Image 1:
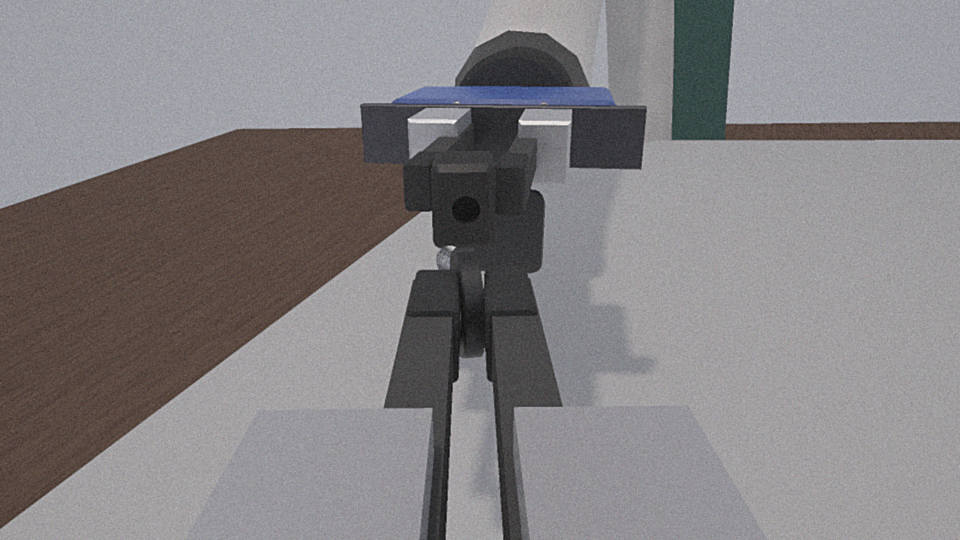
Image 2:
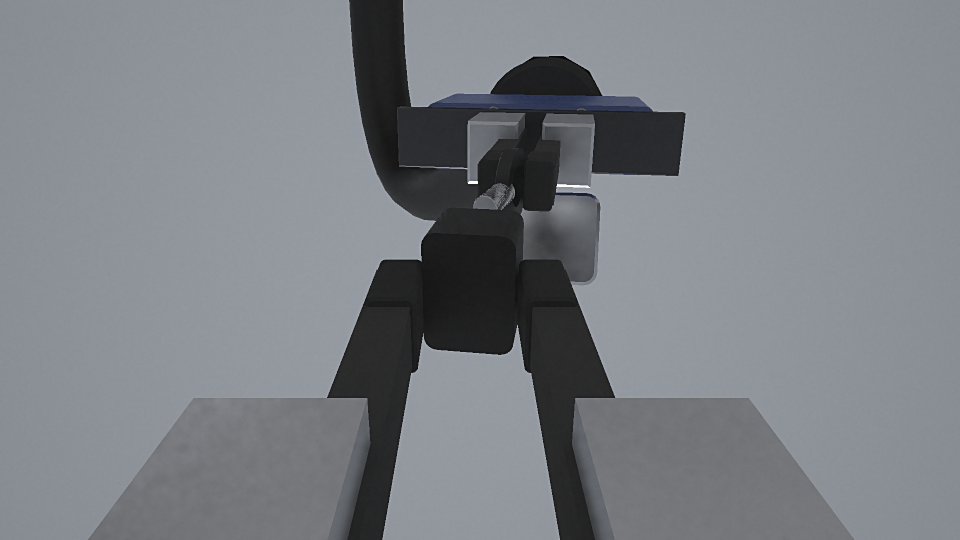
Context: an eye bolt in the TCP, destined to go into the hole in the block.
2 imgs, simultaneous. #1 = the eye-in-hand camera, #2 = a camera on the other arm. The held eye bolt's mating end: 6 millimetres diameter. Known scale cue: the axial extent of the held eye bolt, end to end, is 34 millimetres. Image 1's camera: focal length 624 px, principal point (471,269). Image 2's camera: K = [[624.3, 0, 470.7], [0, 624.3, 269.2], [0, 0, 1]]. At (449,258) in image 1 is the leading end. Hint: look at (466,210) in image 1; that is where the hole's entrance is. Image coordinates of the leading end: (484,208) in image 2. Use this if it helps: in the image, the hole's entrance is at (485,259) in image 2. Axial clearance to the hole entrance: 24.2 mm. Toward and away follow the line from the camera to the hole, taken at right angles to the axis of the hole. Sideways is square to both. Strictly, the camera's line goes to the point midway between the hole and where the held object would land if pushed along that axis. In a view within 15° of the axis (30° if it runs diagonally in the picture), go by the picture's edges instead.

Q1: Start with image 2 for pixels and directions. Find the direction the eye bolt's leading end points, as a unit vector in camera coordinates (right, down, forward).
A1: [-0.32, 0.34, -0.88]

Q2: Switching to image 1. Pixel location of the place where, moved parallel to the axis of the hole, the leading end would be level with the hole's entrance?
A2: (451,224)

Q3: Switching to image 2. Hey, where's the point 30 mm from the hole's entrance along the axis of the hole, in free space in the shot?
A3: (502,217)

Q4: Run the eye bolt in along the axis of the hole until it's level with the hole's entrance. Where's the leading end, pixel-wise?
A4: (467,241)

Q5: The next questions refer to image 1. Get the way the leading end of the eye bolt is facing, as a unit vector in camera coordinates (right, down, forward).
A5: [-0.17, -0.36, 0.92]

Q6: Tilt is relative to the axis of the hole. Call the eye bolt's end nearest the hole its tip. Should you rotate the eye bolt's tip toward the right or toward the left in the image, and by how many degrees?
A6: Toward the right, 9.3°

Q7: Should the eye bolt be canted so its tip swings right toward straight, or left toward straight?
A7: Right

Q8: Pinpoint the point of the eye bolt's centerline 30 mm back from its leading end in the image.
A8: (472,318)

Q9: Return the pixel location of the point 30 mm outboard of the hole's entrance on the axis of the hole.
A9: (465,251)

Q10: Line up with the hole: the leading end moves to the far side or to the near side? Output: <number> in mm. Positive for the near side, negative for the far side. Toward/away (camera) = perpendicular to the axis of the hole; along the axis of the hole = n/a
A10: +3.9

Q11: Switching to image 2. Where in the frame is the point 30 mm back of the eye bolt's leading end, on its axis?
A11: (517,180)

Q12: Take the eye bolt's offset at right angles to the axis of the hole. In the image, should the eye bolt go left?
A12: No

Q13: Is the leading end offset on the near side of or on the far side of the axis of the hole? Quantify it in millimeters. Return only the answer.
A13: near side, 2.0 mm

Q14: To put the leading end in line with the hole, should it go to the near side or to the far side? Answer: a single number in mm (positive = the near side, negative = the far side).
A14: -2.0
